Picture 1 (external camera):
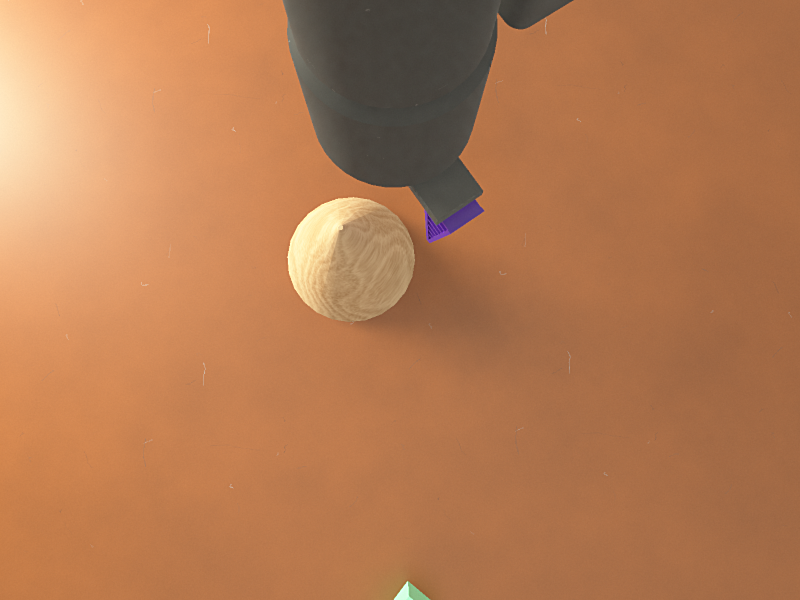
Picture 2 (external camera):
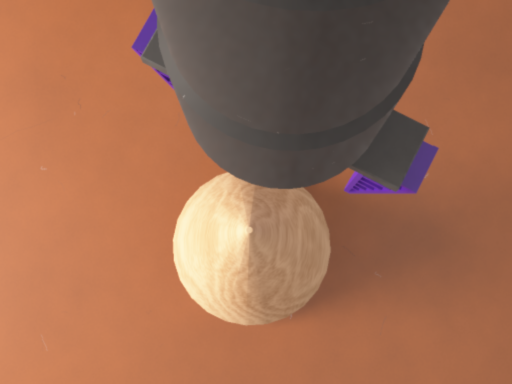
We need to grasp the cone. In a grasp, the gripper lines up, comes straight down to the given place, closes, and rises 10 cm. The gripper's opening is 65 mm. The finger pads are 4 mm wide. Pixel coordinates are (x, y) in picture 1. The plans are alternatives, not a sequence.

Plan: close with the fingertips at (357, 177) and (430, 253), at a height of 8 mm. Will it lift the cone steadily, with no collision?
No.

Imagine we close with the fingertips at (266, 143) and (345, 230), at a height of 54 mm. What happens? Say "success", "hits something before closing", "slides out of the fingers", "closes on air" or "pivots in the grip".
hits something before closing
